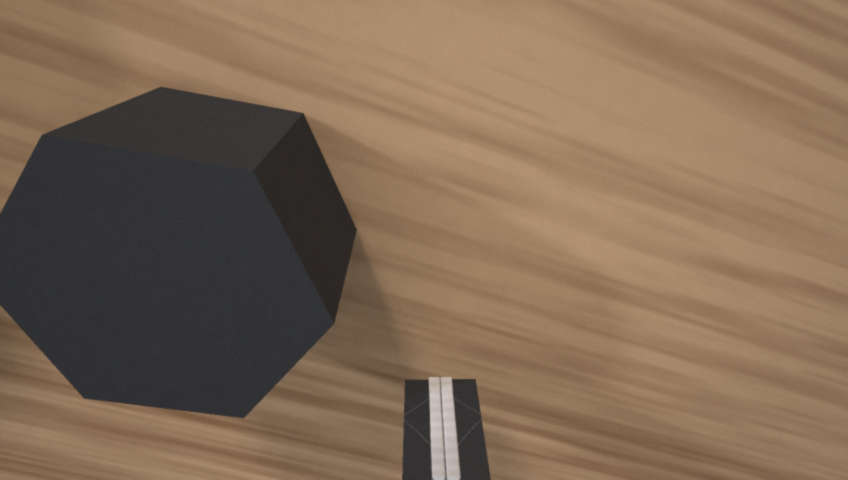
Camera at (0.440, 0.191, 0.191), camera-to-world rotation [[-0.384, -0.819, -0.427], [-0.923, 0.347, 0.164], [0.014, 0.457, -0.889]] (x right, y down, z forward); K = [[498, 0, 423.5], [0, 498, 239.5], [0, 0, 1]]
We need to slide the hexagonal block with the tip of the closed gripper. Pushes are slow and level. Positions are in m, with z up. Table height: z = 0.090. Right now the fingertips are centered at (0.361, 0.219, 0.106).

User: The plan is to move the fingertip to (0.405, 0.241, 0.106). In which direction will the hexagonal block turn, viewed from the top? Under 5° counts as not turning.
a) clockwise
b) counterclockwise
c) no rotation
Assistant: c

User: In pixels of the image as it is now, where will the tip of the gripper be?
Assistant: (253, 277)

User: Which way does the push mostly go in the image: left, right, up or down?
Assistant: left

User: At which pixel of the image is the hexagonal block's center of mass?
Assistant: (200, 246)
